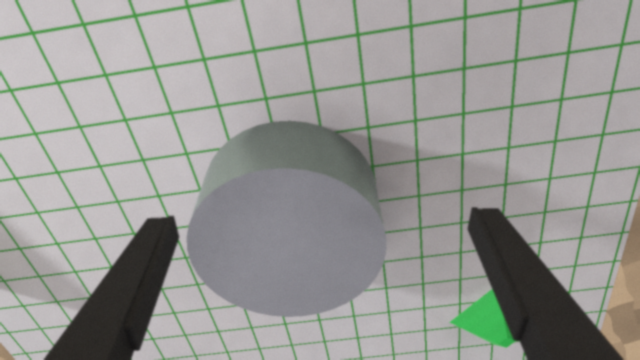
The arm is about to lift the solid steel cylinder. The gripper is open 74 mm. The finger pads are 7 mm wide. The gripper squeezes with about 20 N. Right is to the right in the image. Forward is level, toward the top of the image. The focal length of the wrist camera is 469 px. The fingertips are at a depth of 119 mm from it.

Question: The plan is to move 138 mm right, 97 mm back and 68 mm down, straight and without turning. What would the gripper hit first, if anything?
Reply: The solid steel cylinder

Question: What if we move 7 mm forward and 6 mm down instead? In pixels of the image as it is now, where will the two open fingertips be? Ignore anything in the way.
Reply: [178, 188] and [467, 180]

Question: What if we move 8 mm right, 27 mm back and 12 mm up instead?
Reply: [212, 332] and [491, 325]

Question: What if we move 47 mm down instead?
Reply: [210, 136] and [430, 129]

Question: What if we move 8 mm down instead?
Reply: [184, 206] and [460, 198]
